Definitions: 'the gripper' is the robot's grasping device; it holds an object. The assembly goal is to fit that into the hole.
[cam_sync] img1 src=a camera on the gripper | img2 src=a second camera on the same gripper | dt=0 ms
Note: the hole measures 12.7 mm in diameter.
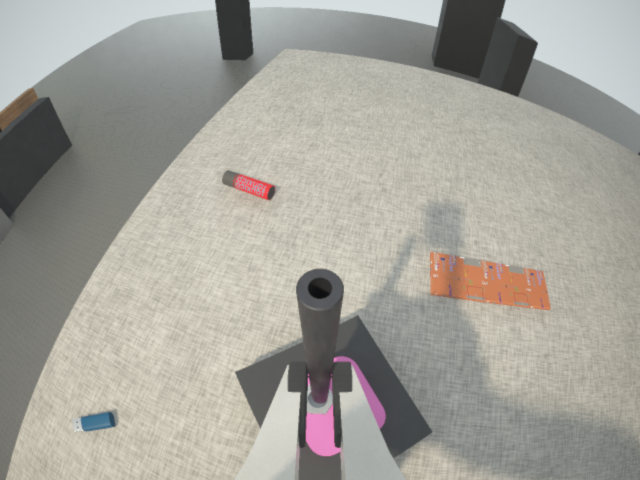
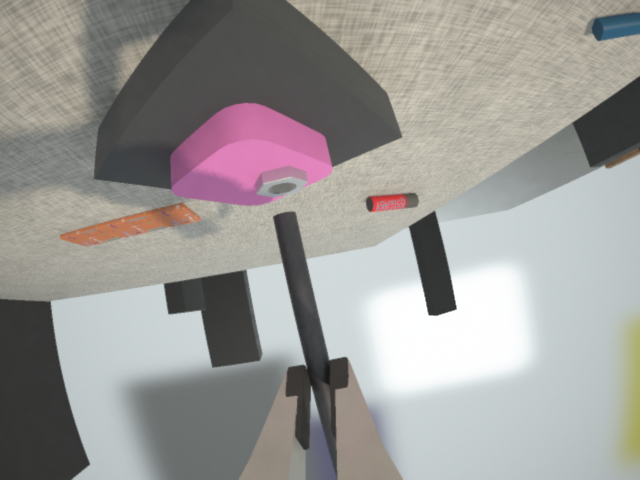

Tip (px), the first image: (319, 396)
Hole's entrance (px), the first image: (317, 398)
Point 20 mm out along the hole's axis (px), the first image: (318, 394)
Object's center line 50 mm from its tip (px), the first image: (319, 379)
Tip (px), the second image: (284, 215)
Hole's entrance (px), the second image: (282, 188)
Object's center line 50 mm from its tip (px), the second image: (310, 333)
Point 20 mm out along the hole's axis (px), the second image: (290, 233)
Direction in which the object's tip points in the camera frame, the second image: [-0.22, -0.96, 0.14]
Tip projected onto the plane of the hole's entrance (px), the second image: (279, 189)
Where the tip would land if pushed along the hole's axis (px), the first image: (319, 398)

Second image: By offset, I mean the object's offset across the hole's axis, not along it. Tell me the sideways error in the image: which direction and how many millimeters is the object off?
Left, 1.0 mm

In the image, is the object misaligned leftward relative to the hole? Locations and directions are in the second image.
Yes

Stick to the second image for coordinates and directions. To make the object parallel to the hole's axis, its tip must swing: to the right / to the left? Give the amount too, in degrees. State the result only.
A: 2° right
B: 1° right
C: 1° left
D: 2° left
A

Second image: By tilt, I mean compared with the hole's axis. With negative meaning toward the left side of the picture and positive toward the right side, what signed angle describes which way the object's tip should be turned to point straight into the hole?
+2°

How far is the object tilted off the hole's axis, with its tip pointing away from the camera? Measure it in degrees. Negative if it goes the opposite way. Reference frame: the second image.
-1
